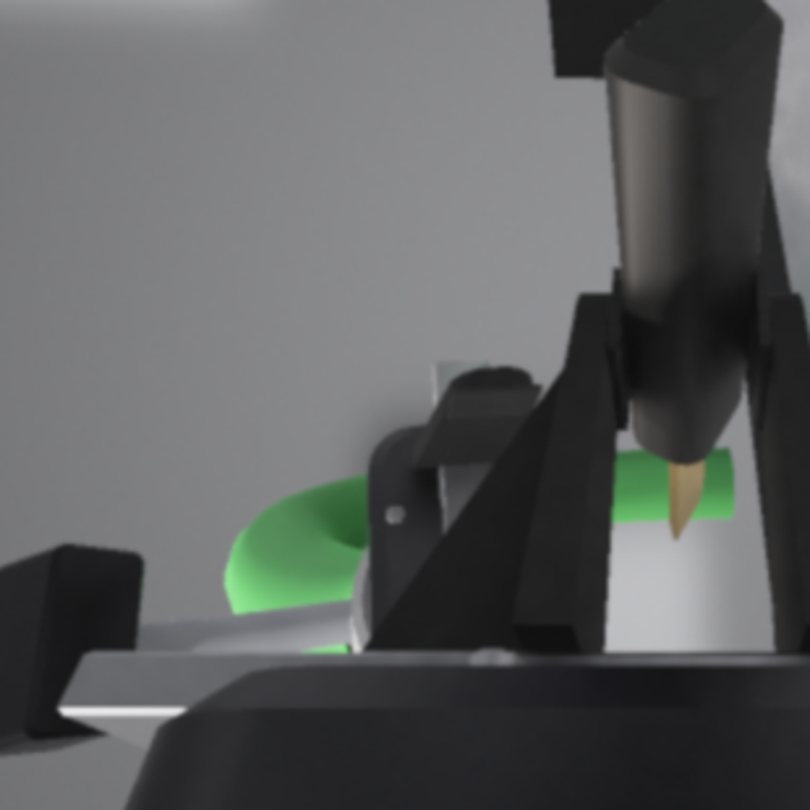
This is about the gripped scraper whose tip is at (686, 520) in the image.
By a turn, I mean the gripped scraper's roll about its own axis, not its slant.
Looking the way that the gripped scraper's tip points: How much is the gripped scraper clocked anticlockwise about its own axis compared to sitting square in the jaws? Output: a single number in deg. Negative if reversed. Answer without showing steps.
-28
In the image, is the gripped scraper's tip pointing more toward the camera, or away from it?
Away
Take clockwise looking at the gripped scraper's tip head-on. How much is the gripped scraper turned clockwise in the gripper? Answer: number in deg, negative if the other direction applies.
-28
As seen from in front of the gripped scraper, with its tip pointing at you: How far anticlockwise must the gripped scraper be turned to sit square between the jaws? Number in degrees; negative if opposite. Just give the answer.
-28
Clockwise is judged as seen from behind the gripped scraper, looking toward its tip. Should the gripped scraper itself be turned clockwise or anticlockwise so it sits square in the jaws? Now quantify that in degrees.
Anticlockwise, 28°
